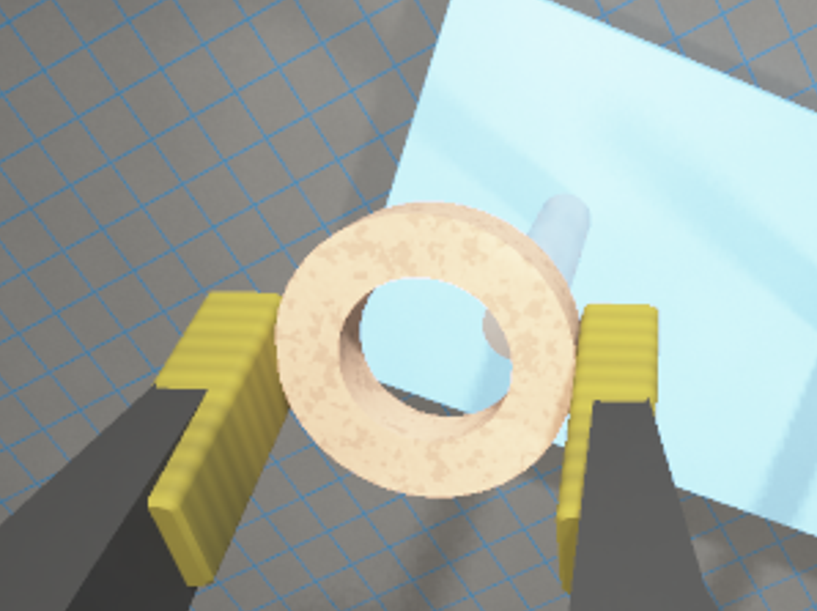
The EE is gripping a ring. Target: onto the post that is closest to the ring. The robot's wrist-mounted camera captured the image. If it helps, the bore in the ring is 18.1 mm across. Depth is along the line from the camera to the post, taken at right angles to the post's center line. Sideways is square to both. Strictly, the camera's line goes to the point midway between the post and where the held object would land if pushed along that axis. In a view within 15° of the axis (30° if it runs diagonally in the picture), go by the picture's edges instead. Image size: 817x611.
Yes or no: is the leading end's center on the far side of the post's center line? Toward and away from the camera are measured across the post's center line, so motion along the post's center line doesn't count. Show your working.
Leading end at x=442, y=341, post at x=519, y=327
Gap along the axis ≈ 2.6 mm
Pushed straight on, it lands at x=447, y=332
Its miss has a component of 36.6 px to the far side
Scale that way ≈ 8.25 px/mm
Offset = 36.6 / 8.25 = 4.4 mm
Answer: yes
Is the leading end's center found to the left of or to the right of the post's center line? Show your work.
Leading end at x=442, y=341, post at x=519, y=327
Gap along the axis ≈ 2.6 mm
Pushed straight on, it lands at x=447, y=332
Its miss has a component of 61.4 px left
Scale that way ≈ 9.07 px/mm
Offset = 61.4 / 9.07 = 6.8 mm
Answer: left
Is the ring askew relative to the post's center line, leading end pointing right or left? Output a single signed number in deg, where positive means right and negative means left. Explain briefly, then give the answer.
Leading end at x=442, y=341
10 mm back along its center line: x=414, y=375
If it were straight, that would be at x=419, y=378
The difference has a component of 6.4 px left
At about 10.31 px/mm, that's 6.4 / 10.31 = 0.6 mm
Its rear end leans asin(0.6 / 10) = 3° that way, so its leading end points right
Answer: 3
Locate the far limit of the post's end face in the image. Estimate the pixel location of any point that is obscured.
x=503, y=357
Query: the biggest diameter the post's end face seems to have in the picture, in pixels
75
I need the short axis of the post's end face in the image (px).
69
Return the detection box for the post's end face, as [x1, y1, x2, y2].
[482, 291, 557, 361]
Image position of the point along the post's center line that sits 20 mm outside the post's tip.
x=487, y=404
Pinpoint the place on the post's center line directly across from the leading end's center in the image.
x=516, y=335
